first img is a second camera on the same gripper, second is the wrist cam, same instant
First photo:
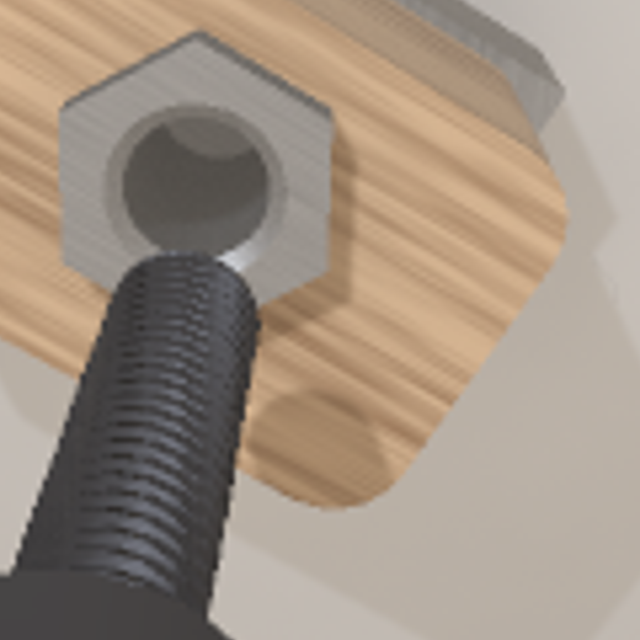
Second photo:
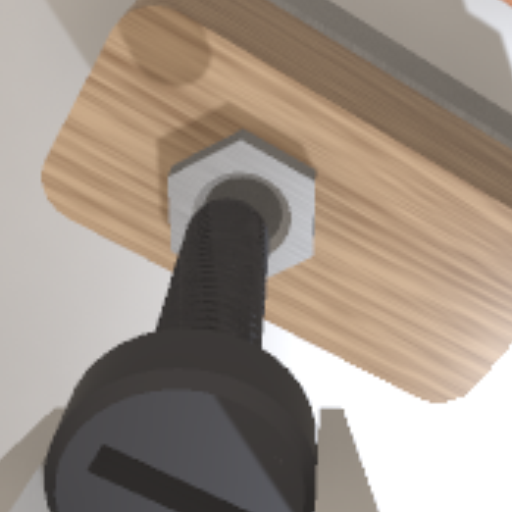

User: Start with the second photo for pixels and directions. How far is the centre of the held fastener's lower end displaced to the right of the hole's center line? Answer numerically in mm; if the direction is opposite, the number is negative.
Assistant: -2

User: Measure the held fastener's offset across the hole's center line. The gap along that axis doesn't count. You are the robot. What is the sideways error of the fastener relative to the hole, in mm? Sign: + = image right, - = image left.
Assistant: -2 mm

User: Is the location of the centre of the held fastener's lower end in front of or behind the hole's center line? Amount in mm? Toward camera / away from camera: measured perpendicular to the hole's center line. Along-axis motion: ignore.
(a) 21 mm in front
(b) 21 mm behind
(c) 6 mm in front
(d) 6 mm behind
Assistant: c

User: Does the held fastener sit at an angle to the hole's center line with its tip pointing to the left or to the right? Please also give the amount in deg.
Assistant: 1° left

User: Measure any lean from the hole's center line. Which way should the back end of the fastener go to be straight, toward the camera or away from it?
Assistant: Away from the camera, by 6°.
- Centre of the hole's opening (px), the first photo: (195, 194)
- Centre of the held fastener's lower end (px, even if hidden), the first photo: (185, 315)
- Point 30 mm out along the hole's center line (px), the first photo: (173, 282)
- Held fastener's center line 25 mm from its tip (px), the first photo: (152, 438)
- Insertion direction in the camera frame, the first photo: [0.00, -0.36, 0.93]
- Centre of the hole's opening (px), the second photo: (241, 217)
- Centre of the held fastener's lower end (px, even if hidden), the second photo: (227, 235)
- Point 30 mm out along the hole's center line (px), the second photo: (226, 289)
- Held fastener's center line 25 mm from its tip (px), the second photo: (217, 292)
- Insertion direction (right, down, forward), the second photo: [0.00, -0.45, 0.89]
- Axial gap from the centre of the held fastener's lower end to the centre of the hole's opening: 21 mm
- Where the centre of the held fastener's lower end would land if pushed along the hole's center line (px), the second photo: (238, 189)
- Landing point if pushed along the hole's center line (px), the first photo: (199, 249)
